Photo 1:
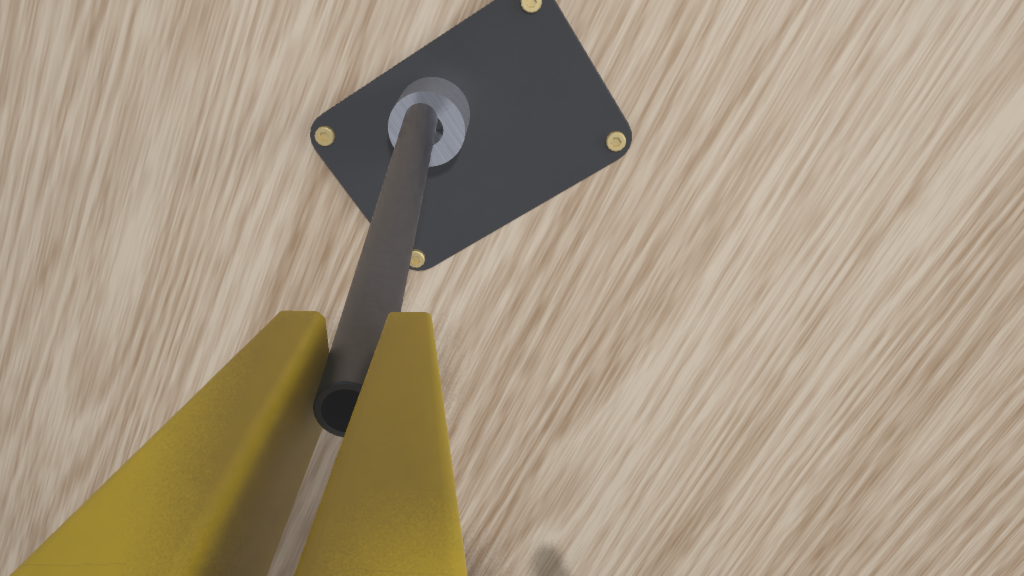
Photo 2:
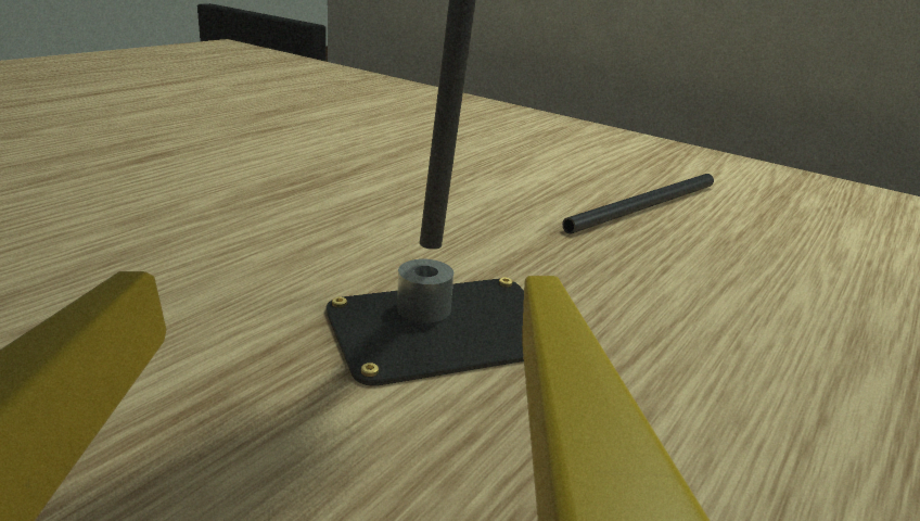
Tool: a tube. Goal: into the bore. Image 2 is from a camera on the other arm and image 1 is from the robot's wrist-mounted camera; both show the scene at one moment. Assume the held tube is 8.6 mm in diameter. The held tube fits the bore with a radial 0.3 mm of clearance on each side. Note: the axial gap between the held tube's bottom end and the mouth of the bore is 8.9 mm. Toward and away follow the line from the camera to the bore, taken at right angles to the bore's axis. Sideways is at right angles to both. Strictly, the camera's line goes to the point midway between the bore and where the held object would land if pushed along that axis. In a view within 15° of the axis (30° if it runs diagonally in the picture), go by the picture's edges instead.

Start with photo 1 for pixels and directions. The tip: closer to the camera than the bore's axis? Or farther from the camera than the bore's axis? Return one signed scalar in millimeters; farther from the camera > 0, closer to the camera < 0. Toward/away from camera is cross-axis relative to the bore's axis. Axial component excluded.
-5

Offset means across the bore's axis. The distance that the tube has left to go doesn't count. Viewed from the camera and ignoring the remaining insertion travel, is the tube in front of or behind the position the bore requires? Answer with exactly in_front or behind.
in_front

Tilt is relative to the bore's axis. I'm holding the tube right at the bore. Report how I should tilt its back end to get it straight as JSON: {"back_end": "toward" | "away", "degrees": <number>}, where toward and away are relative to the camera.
{"back_end": "away", "degrees": 1.8}

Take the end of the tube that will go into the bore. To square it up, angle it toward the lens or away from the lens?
Toward the lens

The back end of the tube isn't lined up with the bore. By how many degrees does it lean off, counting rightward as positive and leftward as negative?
+3.0°
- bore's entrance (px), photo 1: [426, 129]
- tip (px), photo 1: [421, 119]
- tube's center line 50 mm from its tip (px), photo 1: [404, 184]
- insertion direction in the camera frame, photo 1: [0.04, -0.44, 0.90]
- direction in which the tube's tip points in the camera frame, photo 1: [-0.02, -0.44, 0.90]
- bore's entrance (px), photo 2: [426, 271]
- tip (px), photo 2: [430, 244]
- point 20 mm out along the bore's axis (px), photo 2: [429, 222]
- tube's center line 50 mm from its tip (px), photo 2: [447, 114]
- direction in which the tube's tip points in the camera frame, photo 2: [-0.13, 0.89, 0.44]
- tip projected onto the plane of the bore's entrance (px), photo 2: [429, 265]
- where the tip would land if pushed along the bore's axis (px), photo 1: [425, 110]
